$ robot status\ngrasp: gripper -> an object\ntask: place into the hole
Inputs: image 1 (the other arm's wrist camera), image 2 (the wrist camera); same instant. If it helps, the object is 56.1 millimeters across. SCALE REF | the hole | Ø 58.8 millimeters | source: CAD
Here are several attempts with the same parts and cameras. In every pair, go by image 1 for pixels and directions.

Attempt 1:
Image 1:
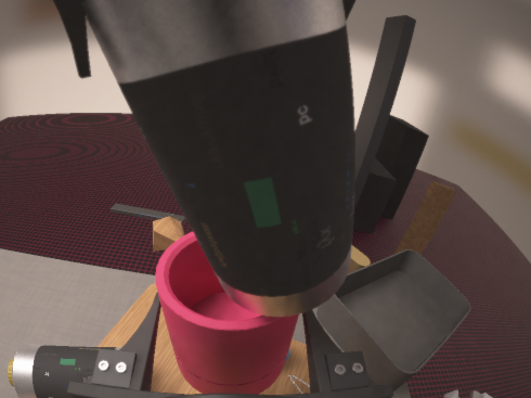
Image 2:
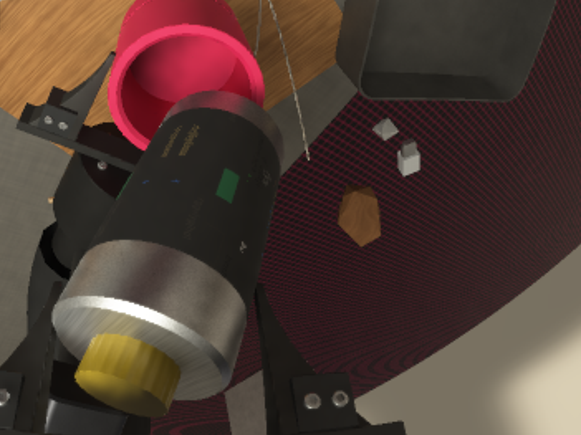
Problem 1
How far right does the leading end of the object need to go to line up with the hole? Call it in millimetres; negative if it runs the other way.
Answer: -22
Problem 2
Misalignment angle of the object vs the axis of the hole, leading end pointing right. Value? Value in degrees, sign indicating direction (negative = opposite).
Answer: 14.3
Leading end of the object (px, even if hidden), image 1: [283, 258]
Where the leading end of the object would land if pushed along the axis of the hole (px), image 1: [280, 278]

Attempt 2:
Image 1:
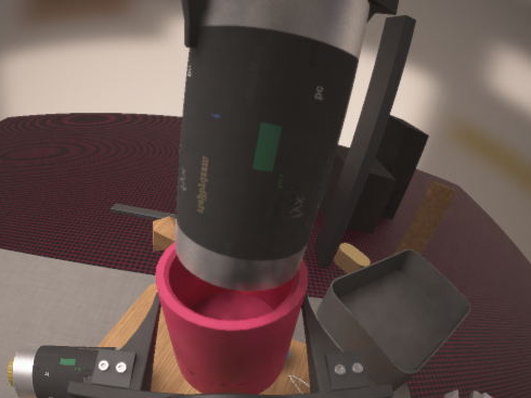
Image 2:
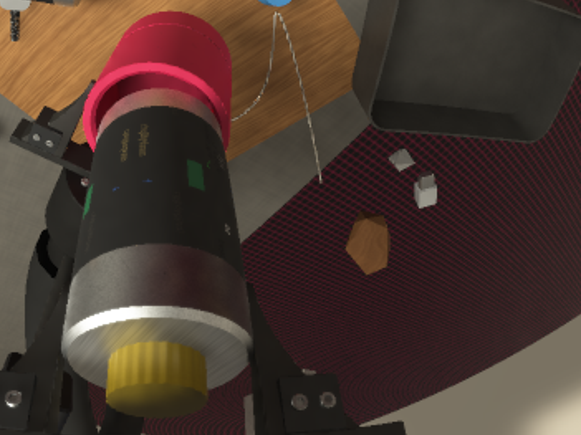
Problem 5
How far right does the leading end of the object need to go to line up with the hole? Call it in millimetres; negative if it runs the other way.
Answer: -3
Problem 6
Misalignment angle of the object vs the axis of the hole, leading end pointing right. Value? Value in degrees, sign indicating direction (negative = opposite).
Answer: -7.4
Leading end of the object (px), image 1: [238, 250]
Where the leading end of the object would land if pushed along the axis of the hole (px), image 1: [237, 264]
